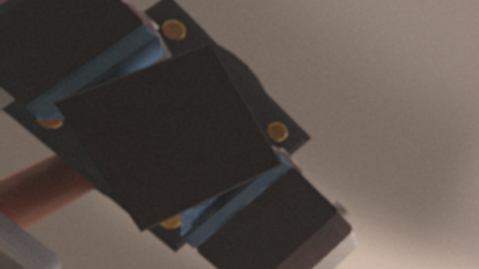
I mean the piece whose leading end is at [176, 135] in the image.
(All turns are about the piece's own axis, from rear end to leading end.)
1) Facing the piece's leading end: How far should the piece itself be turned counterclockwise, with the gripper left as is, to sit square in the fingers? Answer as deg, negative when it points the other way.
15.3
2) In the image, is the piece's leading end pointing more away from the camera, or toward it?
Toward
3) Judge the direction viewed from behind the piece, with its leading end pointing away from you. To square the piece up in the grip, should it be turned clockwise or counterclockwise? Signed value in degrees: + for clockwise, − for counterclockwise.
15.3
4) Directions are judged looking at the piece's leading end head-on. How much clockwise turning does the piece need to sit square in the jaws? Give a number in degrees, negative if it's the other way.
-15.3
